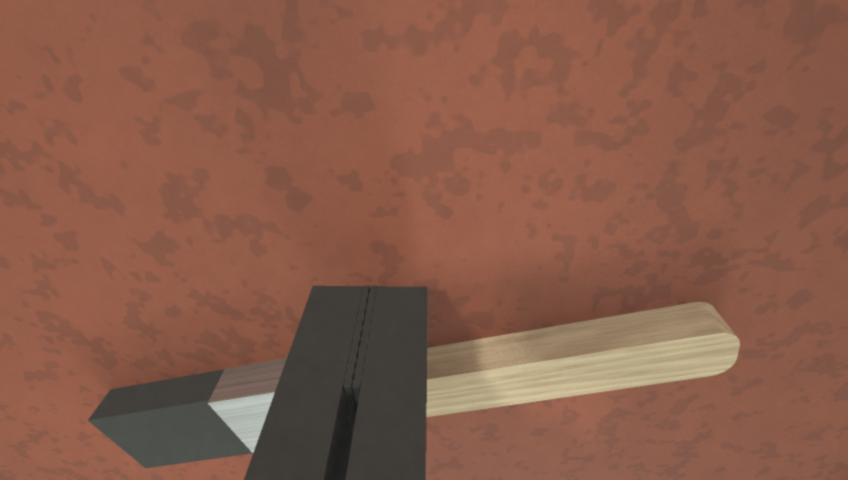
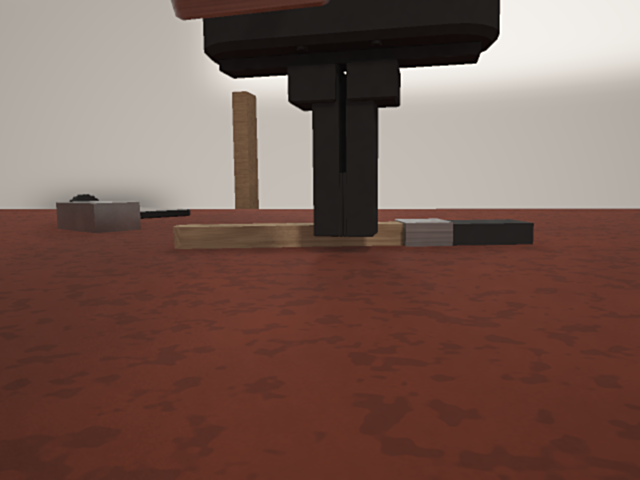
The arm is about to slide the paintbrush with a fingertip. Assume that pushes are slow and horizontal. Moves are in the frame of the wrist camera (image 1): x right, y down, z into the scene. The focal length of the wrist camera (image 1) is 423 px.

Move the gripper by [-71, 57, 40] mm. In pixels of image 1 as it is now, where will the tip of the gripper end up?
[190, 450]

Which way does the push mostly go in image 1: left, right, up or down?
left

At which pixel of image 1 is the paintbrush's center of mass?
[354, 394]

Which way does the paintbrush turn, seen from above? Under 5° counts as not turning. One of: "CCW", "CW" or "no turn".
CCW

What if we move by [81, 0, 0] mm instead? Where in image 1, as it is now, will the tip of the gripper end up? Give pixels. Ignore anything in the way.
[673, 315]

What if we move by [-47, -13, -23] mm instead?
[144, 273]
